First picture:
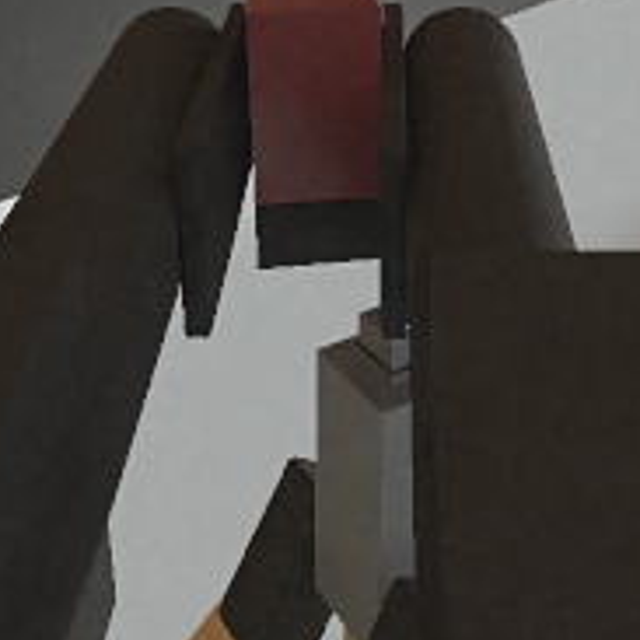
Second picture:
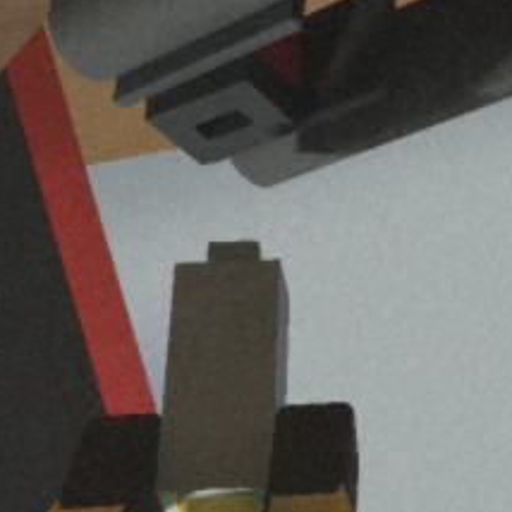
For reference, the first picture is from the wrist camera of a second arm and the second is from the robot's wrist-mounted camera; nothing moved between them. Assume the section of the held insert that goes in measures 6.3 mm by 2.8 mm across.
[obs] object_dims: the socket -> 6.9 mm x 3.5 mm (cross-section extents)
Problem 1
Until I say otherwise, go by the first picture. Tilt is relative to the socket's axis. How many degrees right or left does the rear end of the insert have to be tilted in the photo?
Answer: 2° right.
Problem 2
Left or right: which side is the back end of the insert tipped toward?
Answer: Left
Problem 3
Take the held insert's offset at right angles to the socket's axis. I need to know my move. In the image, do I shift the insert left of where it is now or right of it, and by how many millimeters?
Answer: Left of it, 6.8 mm
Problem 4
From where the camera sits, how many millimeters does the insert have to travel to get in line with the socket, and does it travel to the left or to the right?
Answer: 6.8 mm, to the left
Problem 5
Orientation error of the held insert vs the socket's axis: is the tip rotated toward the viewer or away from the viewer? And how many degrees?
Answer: 0°
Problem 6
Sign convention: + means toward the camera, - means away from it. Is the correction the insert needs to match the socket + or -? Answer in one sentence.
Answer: The correction is +.
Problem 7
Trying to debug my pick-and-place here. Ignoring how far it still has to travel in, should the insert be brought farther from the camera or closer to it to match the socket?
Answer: Closer
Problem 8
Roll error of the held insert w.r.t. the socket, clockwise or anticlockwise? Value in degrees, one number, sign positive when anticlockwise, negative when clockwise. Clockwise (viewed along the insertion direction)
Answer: -26
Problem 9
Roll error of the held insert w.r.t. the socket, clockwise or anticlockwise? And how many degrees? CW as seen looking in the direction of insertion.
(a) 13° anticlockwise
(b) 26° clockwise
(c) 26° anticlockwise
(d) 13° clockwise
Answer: b
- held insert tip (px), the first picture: (386, 322)
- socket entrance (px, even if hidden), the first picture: (315, 224)
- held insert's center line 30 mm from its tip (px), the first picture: (380, 573)
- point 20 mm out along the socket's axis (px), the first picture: (321, 407)
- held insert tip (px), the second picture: (235, 247)
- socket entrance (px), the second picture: (223, 125)
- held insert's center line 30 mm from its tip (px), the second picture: (222, 470)
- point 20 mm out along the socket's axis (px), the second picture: (218, 264)
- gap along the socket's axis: 13.0 mm
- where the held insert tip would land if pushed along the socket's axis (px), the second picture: (238, 160)
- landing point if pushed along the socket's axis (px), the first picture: (383, 205)
